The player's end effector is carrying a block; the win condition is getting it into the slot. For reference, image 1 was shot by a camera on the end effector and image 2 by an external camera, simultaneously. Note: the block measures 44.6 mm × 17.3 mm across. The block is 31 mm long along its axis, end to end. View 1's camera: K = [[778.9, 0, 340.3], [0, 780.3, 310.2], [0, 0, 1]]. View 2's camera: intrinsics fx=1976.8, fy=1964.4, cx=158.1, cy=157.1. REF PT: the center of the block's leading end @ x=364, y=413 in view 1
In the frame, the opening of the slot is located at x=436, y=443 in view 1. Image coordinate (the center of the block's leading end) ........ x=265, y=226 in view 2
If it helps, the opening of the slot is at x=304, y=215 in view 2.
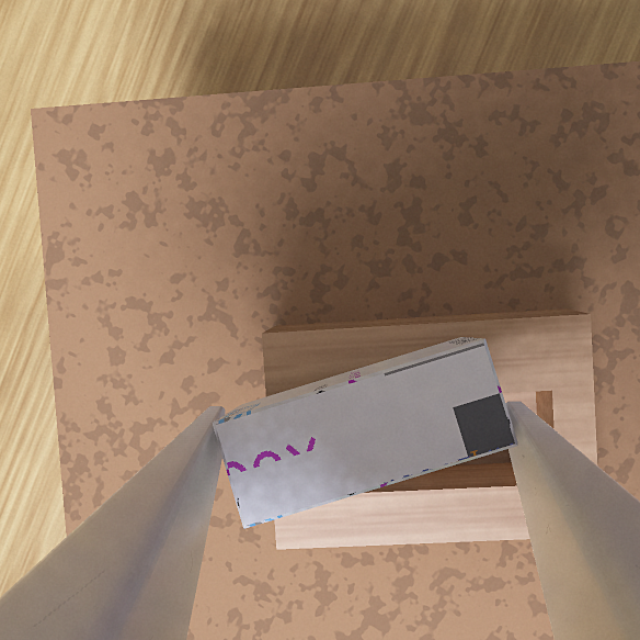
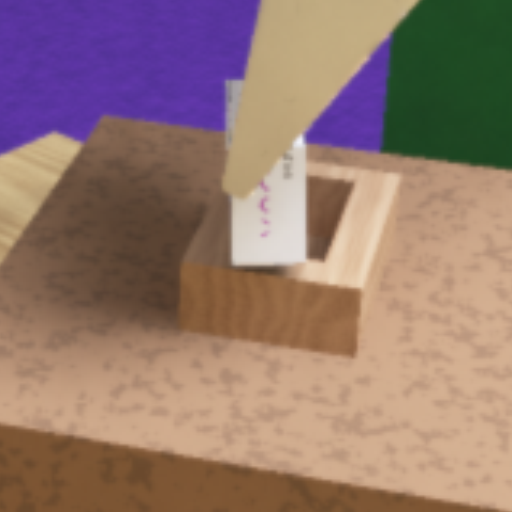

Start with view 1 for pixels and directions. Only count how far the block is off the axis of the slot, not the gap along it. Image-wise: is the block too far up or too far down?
Too far up
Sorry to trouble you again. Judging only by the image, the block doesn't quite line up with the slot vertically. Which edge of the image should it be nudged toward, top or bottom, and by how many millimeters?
Bottom, 6 mm
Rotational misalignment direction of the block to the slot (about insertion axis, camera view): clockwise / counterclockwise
counterclockwise
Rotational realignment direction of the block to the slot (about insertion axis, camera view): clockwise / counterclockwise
clockwise
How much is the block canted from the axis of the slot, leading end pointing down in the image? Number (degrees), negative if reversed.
5
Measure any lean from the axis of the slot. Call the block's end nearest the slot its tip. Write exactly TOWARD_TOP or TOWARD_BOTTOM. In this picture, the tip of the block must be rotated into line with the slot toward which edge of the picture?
TOWARD_TOP
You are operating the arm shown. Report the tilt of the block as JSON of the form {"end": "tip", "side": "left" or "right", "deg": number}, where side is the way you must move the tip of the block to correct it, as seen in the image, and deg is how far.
{"end": "tip", "side": "right", "deg": 2}
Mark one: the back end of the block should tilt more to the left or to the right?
left
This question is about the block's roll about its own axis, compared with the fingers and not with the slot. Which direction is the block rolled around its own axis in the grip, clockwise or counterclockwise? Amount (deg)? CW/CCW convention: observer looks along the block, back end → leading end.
Counterclockwise, 16 deg
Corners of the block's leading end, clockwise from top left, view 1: x=245, y=405, x=459, y=340, x=484, y=420, x=269, y=486
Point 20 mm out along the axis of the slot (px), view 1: x=444, y=469
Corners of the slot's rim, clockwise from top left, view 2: x=285, y=171, x=355, y=181, x=324, y=262, x=249, y=251
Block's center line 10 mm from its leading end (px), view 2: x=265, y=189
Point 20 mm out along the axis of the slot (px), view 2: x=309, y=143
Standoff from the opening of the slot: 3 mm
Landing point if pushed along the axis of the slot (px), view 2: x=265, y=235
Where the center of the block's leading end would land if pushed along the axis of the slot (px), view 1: x=364, y=410
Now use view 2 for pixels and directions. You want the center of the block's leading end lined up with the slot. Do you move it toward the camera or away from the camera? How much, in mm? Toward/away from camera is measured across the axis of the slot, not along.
Away, 12 mm
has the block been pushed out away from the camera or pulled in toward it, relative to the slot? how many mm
pulled in toward the camera, 12 mm
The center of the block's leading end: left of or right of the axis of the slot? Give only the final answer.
Left
